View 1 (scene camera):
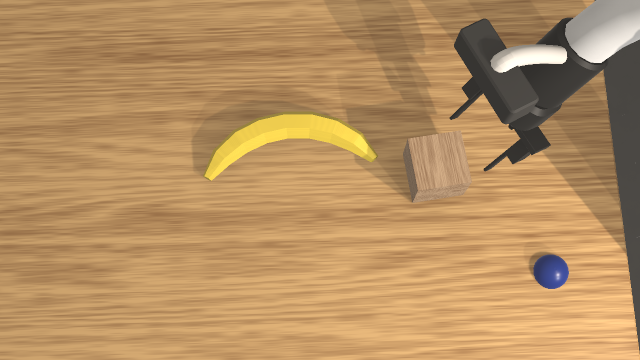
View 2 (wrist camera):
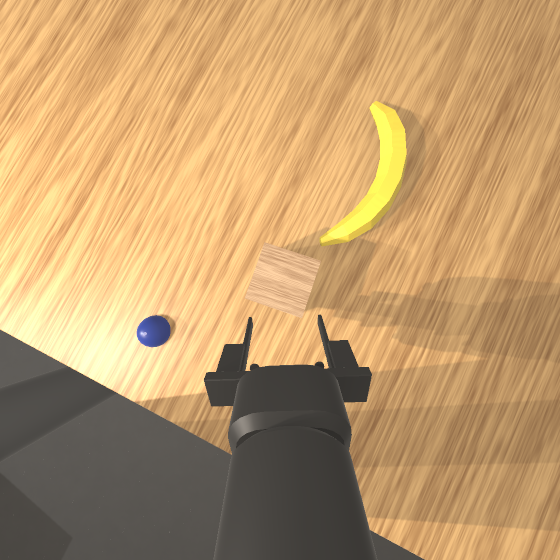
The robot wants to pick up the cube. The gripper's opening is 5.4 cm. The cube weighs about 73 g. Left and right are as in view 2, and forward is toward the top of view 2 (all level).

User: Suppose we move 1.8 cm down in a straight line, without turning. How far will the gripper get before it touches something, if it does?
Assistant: All the way
